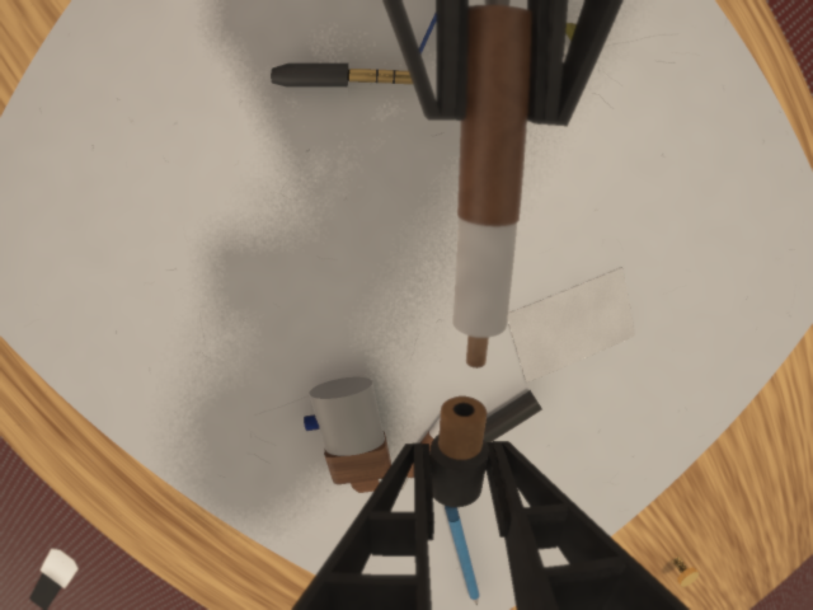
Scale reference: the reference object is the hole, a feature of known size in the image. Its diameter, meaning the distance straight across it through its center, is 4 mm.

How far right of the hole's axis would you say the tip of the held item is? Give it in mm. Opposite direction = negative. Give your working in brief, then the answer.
Tip at (475, 362), hole at (463, 409)
Gap along the axis ≈ 9.8 mm
Pushed straight in, it lands at (471, 405)
Its miss has a component of 6.8 px right
Scale that way ≈ 5.43 px/mm
Offset = 6.8 / 5.43 = 1.3 mm
So: 1.3

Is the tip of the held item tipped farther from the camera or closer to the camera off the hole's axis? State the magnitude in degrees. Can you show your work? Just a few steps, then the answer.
If it were straight, the held item would be seen about 54° from end-on
It's seen about 54° from end-on
Its back end leans 54 - 54 = 0°
So: 0°

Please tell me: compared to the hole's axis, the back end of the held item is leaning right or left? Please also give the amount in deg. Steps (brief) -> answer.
Tip at (475, 362)
50 mm back along its center line: (496, 50)
If it were straight, that would be at (496, 50)
The difference has a component of 0.0 px right
At about 7.49 px/mm, that's 0.0 / 7.49 = 0.0 mm
Its back end leans asin(0.0 / 50) = 0° that way
So: 0°

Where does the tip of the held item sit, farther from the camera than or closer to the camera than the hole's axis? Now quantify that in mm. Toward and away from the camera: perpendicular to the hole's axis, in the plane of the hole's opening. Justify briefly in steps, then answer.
Tip at (475, 362), hole at (463, 409)
Gap along the axis ≈ 9.8 mm
Pushed straight in, it lands at (471, 405)
Its miss has a component of 5.1 px farther from the camera
Scale that way ≈ 3.58 px/mm
Offset = 5.1 / 3.58 = 1.4 mm
So: 1.4 mm farther
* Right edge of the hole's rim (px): (474, 410)
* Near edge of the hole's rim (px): (463, 416)
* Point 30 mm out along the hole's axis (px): (477, 256)
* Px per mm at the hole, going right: 5.5
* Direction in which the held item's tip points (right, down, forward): [0.00, 0.88, 0.48]
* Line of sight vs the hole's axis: 48°
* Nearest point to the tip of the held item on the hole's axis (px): (468, 366)
